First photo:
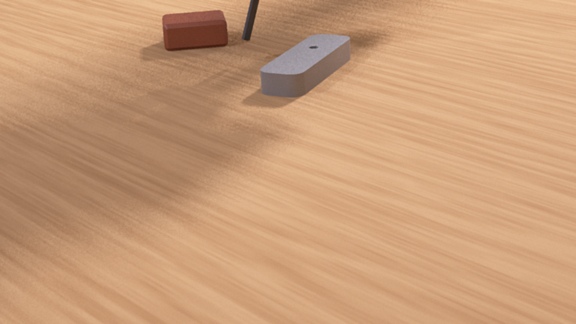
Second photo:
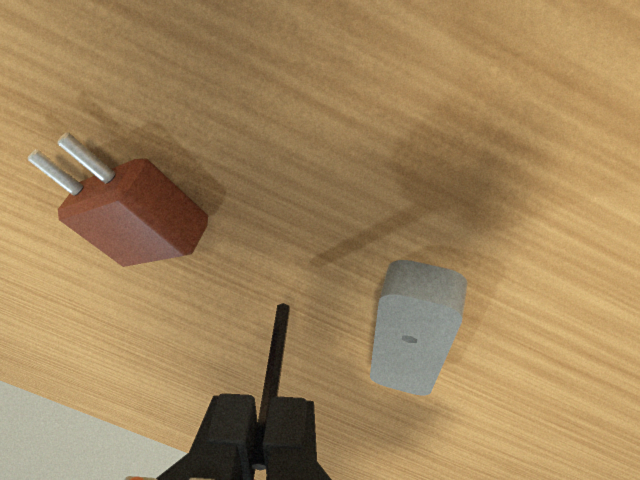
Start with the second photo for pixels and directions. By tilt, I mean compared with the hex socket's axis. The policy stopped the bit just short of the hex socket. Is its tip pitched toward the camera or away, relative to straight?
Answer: Its tip is pitched away from the camera.

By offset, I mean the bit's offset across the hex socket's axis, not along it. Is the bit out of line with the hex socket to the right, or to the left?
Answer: left

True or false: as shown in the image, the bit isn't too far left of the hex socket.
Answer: False

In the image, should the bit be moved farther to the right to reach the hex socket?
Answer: Yes

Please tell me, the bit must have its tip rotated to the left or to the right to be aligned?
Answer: To the right.
